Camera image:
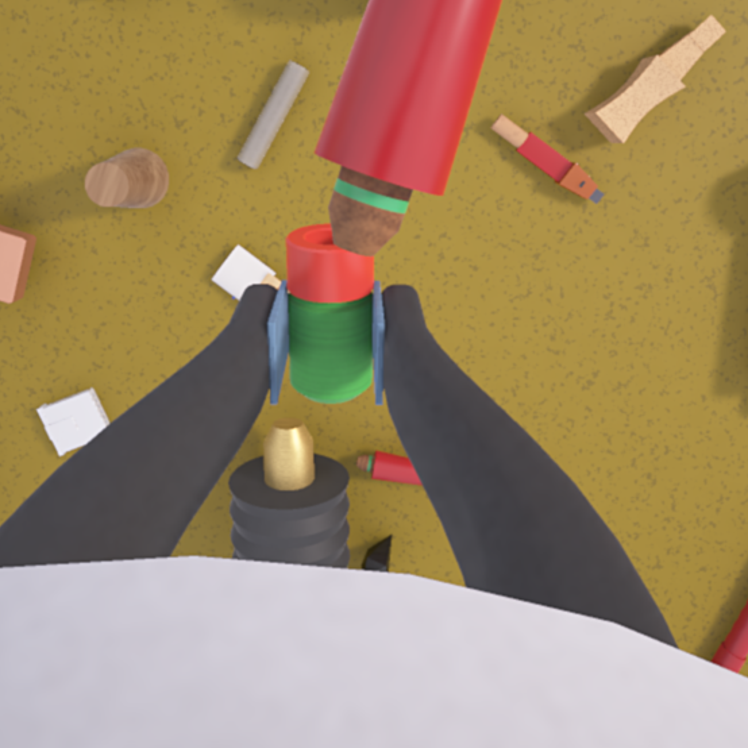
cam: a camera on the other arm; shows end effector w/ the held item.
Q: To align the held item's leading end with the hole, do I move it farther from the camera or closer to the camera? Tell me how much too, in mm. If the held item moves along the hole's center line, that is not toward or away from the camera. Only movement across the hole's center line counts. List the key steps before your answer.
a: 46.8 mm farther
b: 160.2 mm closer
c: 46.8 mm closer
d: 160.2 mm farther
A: Tip at (353, 249), hole at (330, 236)
Gap along the axis ≈ 14.1 mm
Pushed straight in, it lands at (352, 370)
Its miss has a component of 128.3 px closer to the camera
Scale that way ≈ 2.74 px/mm
Offset = 128.3 / 2.74 = 46.8 mm
Answer: a
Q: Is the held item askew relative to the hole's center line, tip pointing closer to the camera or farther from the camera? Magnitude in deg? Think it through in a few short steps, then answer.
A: If it were straight, the held item would be seen about 71° from end-on
It's seen about 80° from end-on
Its tail end leans 80 - 71 = 9° farther from the camera, so its tip points closer to the camera
Answer: closer, 9 deg
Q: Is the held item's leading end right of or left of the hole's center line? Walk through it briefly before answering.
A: Tip at (353, 249), hole at (330, 236)
Gap along the axis ≈ 14.1 mm
Pushed straight in, it lands at (352, 370)
Its miss has a component of 21.3 px right
Scale that way ≈ 7.12 px/mm
Offset = 21.3 / 7.12 = 3.0 mm
Answer: right
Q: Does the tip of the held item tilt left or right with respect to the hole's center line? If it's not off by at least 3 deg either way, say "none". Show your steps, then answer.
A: Tip at (353, 249)
20 mm back along its center line: (417, 56)
If it were straight, that would be at (354, 46)
The difference has a component of 65.3 px right
At about 10.53 px/mm, that's 65.3 / 10.53 = 6.2 mm
Its tail end leans asin(6.2 / 20) = 18° that way, so its tip points left
Answer: left
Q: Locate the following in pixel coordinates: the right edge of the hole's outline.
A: (355, 236)
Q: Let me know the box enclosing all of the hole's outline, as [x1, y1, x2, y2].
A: [304, 228, 355, 244]
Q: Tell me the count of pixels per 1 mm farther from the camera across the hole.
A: 1.8
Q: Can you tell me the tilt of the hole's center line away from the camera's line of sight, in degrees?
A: 72 deg
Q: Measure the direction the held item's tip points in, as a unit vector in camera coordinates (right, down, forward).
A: [-0.31, 0.93, 0.19]
